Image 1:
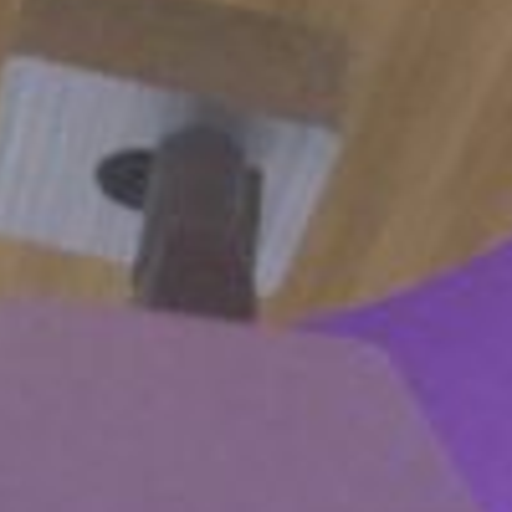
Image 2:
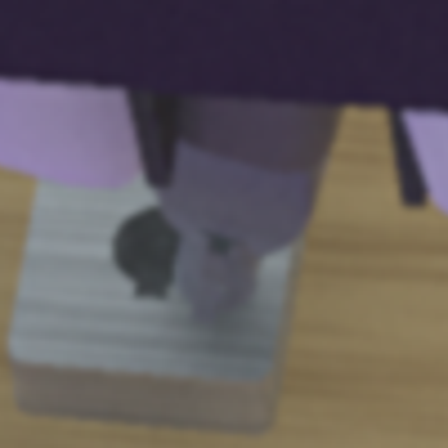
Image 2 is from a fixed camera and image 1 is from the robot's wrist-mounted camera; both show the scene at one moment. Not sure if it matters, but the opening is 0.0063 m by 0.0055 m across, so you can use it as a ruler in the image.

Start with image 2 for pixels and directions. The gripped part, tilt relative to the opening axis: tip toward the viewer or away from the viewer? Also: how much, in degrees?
Away, 3°

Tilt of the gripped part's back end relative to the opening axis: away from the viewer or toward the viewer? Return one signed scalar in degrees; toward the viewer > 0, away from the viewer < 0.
3

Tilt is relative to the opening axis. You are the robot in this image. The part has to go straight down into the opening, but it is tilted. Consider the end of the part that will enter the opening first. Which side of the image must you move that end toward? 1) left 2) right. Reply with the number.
2

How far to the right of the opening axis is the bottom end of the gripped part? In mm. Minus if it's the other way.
3.1

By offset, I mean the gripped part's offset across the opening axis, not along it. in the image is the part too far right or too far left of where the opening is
too far right

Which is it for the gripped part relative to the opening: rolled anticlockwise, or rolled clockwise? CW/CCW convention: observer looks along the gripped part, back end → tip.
Clockwise

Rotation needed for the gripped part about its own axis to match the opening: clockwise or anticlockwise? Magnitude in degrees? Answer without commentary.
Anticlockwise, 7°

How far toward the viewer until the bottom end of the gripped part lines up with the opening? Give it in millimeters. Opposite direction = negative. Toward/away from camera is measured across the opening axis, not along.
-2.8

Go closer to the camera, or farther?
Farther.
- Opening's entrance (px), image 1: x=147, y=182
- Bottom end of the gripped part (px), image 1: x=201, y=159
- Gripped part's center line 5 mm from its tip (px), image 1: x=190, y=233
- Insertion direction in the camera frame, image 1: [0.11, -0.70, 0.71]
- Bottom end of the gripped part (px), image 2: x=215, y=278
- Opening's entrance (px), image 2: x=158, y=246
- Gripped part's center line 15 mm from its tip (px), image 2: x=246, y=147
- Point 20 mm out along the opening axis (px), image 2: x=140, y=58
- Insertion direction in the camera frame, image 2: [-0.03, 0.60, 0.80]
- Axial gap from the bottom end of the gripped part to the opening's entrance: 0.5 mm
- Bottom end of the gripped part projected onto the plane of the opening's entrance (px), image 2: x=215, y=283
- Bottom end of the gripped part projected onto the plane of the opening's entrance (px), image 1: x=202, y=151

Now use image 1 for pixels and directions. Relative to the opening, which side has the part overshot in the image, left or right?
Right

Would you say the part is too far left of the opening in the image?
No
